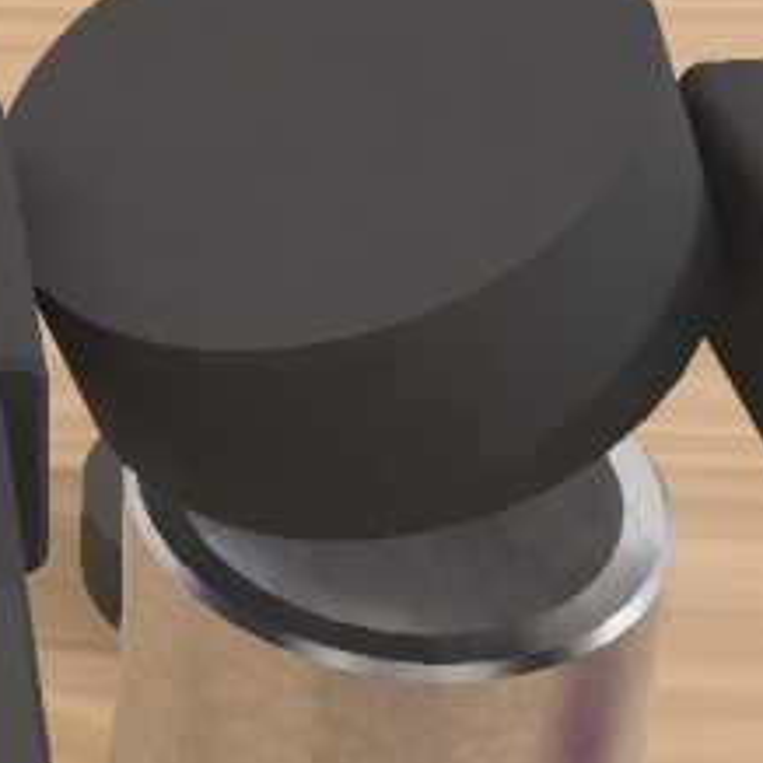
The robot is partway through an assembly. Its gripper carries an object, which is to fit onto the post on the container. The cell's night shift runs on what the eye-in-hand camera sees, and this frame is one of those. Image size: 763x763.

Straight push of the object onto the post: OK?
No. Swing the object's top 18 deg to the right and 10 deg further from the camera, pivoting on its bottom. Shift the object 1.3 mm to the right and 0.9 mm nearer to the camera. Then guide it straight on.
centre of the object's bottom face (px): [383, 286]
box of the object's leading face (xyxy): [79, 71, 722, 545]
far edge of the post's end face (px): [403, 321]
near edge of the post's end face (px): [380, 659]
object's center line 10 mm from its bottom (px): [332, 156]
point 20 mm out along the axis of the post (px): [415, 185]
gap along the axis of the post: 12.5 mm
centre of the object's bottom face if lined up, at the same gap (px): [407, 298]
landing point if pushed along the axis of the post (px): [370, 461]
